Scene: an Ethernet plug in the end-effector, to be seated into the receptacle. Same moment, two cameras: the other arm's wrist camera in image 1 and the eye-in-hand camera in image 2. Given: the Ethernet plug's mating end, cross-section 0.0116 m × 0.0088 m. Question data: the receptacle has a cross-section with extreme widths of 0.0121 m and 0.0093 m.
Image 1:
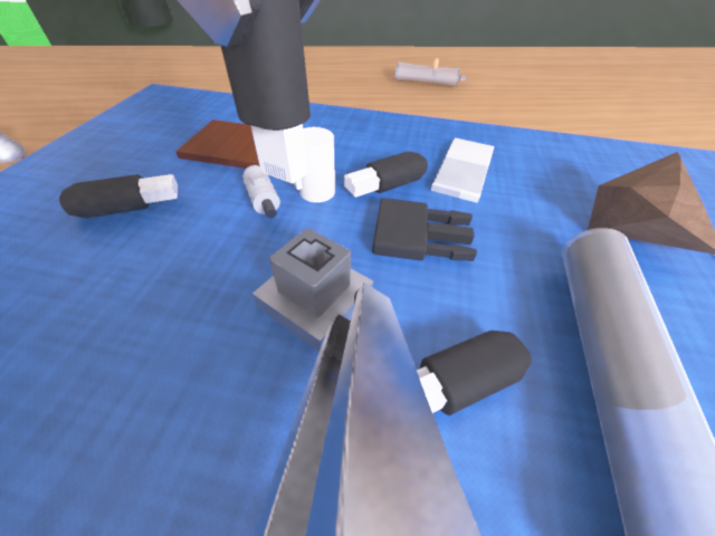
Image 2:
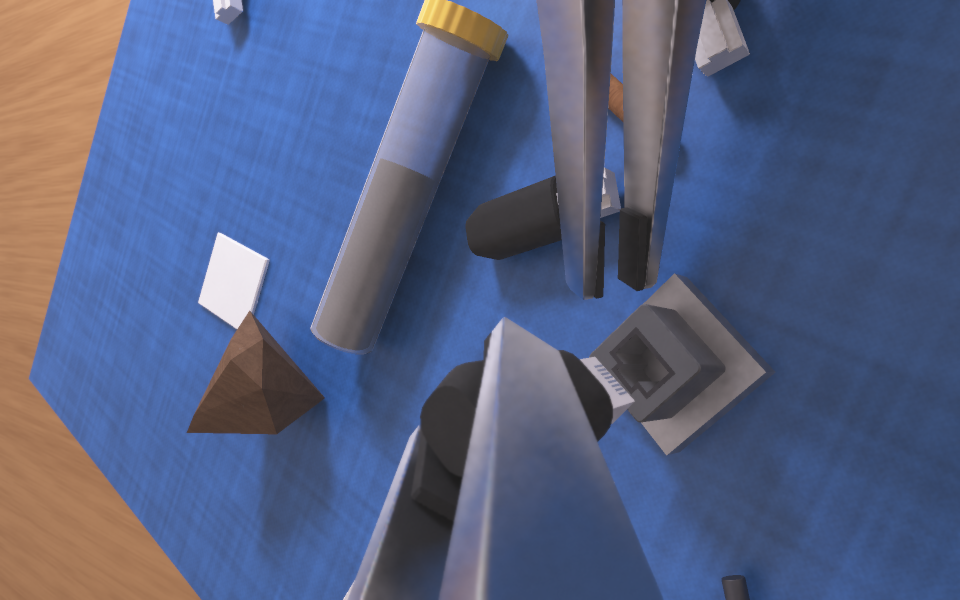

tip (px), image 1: (284, 173)
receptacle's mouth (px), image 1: (310, 254)
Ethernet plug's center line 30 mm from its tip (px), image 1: (262, 47)
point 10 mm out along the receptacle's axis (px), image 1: (308, 232)
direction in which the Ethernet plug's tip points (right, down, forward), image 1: [0.01, 0.73, 0.69]
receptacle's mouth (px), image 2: (641, 362)
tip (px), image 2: (604, 389)
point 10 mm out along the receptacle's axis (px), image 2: (623, 362)
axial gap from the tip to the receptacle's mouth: 2.83 cm
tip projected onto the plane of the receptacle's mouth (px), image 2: (659, 387)
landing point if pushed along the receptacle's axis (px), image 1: (295, 244)
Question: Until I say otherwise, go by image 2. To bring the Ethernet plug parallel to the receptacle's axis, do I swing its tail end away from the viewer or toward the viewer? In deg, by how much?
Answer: away, 1.0 degrees
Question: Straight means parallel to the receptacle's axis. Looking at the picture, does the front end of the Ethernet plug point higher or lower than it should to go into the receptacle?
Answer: higher
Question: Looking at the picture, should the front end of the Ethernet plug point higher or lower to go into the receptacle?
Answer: lower
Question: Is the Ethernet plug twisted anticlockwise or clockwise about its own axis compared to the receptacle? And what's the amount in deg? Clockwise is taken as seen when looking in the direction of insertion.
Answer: anticlockwise, 2.1 degrees
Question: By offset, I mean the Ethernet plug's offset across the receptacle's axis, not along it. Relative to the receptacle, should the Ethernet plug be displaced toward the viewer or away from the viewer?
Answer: Away from the viewer
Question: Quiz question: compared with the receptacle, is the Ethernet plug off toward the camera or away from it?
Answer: Toward it
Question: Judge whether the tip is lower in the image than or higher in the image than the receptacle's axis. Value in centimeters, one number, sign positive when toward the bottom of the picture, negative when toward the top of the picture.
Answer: +0.56
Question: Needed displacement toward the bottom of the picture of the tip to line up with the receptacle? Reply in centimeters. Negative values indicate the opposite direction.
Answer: -0.56
